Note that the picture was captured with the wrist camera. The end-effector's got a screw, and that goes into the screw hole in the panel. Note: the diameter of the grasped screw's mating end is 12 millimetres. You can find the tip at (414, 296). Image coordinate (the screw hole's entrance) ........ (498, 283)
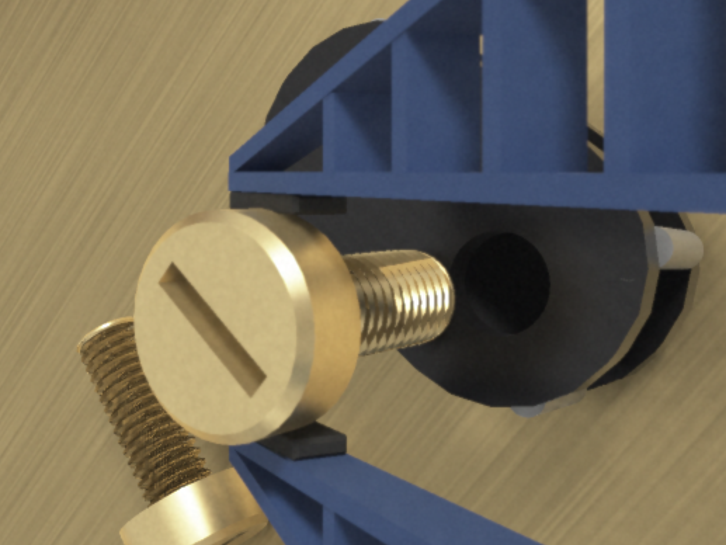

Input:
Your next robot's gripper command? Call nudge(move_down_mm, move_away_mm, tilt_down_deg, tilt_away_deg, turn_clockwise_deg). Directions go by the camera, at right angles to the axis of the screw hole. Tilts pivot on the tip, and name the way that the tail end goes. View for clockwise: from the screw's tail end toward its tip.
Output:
nudge(-1.3, -10.8, -3, -4, 0)
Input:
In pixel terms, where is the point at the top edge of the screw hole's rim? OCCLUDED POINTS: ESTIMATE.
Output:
(495, 230)
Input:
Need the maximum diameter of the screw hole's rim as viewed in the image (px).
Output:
106
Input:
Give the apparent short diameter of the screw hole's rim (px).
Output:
100
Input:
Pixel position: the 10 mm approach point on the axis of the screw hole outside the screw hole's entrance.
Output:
(465, 283)
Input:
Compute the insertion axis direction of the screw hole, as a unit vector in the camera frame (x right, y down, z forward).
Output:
[0.57, 0.08, 0.82]
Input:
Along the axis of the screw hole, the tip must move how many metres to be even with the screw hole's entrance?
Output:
0.0006 m
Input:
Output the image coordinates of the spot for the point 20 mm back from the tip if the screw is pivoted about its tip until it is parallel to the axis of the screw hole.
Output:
(336, 299)
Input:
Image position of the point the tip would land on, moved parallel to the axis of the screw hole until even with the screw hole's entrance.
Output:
(416, 296)
